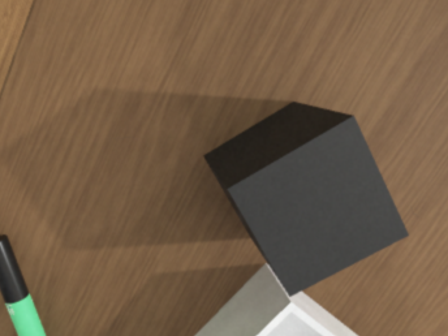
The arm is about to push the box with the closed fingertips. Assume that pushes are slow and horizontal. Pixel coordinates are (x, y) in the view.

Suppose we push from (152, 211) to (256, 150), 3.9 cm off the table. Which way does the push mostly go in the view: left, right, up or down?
right

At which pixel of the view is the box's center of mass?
(291, 190)

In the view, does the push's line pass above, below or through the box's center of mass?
Above it

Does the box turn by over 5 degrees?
Yes.
